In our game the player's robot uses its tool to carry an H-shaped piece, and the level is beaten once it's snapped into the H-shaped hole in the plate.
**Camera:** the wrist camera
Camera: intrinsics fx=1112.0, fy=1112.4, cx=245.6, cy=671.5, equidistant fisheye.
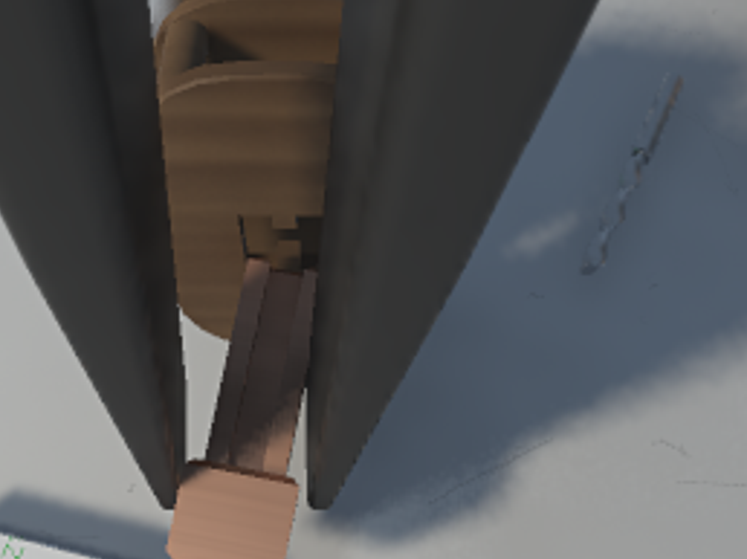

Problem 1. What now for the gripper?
Tilt the H-shaped piece's back end 7° right and 16° closer to the camera, pivoting on its leading end. Twist it 6° counterclockwise, as seen from its back end. Shift the H-shaped piece 1 mm left and 3 mm closer to the camera. Then guide it straight in.
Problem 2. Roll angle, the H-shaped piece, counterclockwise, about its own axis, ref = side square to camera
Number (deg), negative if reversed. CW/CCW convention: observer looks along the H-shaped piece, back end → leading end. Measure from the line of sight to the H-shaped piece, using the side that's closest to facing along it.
3
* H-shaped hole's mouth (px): [286, 242]
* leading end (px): [288, 274]
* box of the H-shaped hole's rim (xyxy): [238, 215, 331, 269]
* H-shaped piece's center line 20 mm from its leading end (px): [256, 423]
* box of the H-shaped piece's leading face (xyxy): [254, 258, 322, 290]
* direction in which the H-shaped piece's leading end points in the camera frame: [0.20, -0.98, -0.02]
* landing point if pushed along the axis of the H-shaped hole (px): [289, 256]
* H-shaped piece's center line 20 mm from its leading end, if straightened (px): [277, 410]
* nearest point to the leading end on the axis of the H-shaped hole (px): [284, 261]
